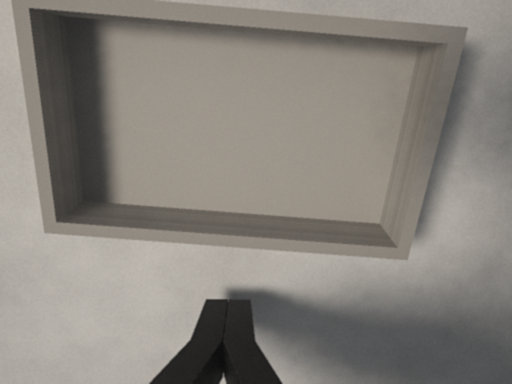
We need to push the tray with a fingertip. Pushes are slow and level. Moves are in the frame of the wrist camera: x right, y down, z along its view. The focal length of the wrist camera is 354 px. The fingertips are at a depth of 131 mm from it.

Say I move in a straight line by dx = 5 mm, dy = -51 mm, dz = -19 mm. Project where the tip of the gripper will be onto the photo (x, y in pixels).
[238, 177]

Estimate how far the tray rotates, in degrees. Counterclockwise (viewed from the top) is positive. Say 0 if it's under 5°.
0
